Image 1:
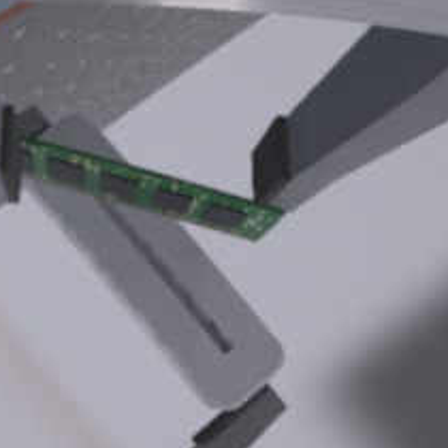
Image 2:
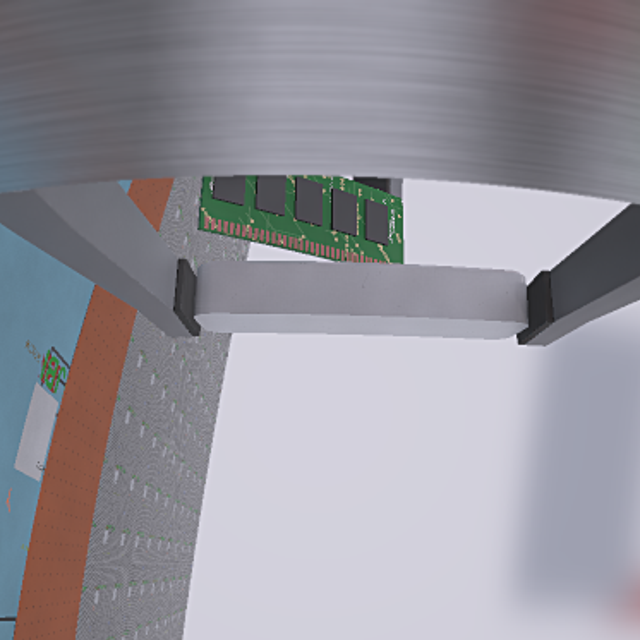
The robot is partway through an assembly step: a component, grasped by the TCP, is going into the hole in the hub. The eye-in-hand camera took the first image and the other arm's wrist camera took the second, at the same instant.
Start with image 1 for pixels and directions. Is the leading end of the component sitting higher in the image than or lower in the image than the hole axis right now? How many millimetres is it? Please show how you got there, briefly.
Leading end at (125,202), hole at (141,244)
Gap along the axis ≈ 7.2 mm
Pushed straight in, it lands at (123,209)
Its miss has a component of 35.8 px toward the top of the picture
Scale that way ≈ 3.36 px/mm
Offset = 35.8 / 3.36 = 10.7 mm
Answer: 10.7 mm higher
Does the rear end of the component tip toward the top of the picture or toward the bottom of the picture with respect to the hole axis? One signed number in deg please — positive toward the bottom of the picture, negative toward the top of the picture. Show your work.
Leading end at (125,202)
30 mm back along its center line: (133,169)
If it were straight, that would be at (133,169)
The difference has a component of 0.0 px toward the bottom of the picture
At about 3.93 px/mm, that's 0.0 / 3.93 = 0.0 mm
Its rear end leans asin(0.0 / 30) = 0° that way
Answer: 0
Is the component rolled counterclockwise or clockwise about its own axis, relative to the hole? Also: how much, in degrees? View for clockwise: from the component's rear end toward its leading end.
35° counterclockwise
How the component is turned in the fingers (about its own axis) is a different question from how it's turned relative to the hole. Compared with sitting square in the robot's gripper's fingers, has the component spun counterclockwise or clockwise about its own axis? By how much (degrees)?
15° clockwise
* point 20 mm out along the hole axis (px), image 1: (147,228)
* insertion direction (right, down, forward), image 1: [-0.02, 0.14, 0.99]
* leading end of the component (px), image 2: (312,255)
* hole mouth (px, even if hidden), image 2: (348,274)
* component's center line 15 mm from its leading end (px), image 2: (313,211)
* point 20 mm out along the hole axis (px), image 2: (349,214)
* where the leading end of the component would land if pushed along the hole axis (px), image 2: (311,276)
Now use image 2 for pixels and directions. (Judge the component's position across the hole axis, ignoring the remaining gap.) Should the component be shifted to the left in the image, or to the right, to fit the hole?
It should be shifted to the right.
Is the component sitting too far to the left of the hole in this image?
Yes
